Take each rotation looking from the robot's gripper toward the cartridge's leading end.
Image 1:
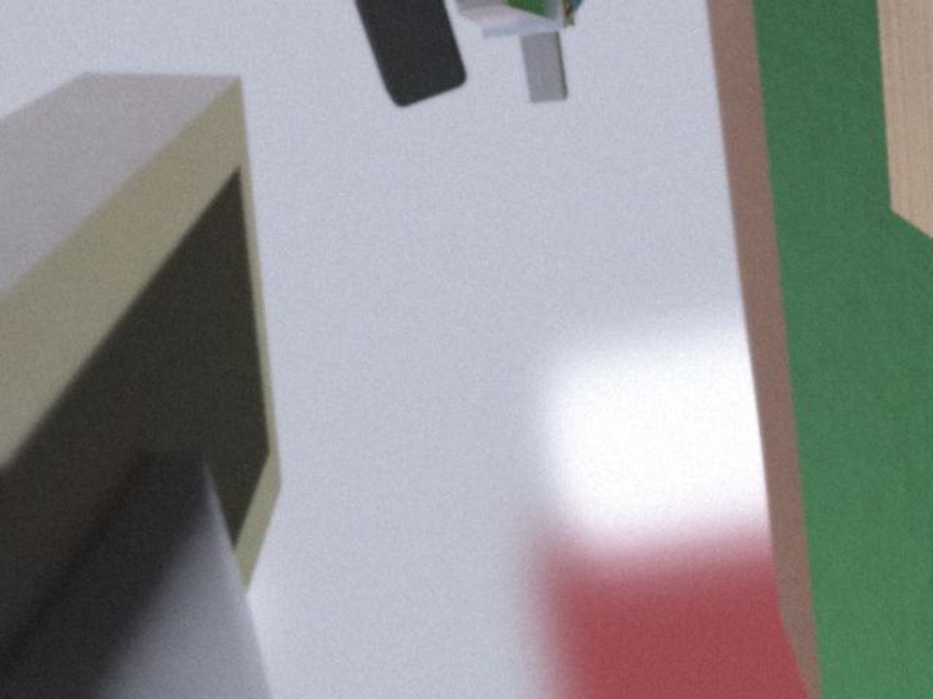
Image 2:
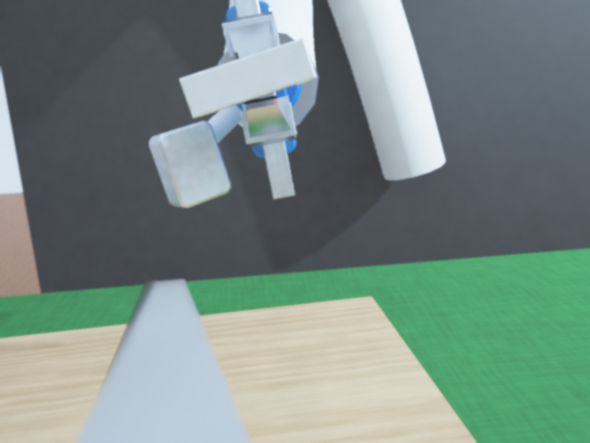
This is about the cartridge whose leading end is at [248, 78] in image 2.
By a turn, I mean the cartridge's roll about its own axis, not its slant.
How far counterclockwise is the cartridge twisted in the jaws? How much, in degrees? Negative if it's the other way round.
-7
